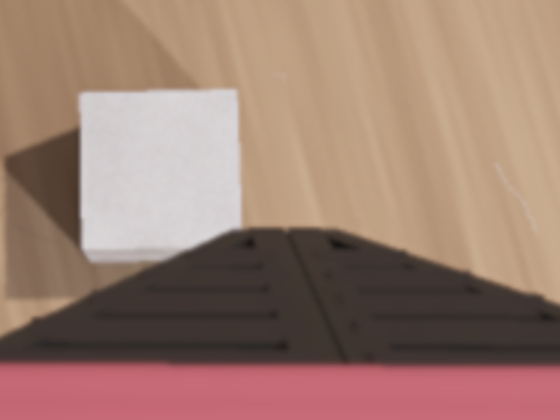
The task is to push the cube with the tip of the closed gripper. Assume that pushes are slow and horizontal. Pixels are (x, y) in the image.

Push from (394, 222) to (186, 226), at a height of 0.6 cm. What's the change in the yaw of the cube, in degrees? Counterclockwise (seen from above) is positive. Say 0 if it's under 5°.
-53
